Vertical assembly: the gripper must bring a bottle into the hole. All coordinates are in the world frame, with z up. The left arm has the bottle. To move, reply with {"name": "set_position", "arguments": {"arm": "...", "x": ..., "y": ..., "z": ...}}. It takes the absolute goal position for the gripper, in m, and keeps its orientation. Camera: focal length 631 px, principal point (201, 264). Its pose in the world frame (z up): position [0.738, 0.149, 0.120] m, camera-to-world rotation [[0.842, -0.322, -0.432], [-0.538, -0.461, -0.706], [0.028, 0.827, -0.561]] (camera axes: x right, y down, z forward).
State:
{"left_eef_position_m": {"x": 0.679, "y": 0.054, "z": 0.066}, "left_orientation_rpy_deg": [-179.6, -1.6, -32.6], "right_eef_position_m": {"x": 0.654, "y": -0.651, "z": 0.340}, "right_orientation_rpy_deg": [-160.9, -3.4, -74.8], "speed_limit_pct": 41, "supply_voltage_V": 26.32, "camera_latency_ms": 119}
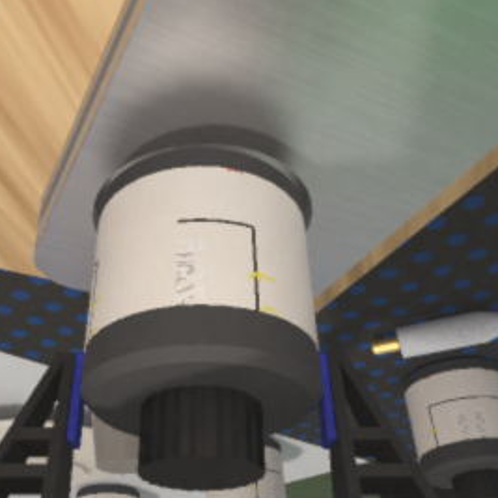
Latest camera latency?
119 ms
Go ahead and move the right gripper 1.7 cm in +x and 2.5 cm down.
{"name": "set_position", "arguments": {"arm": "right", "x": 0.671, "y": -0.651, "z": 0.315}}
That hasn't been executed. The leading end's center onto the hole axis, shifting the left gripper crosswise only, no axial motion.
{"name": "set_position", "arguments": {"arm": "left", "x": 0.673, "y": 0.044, "z": 0.066}}
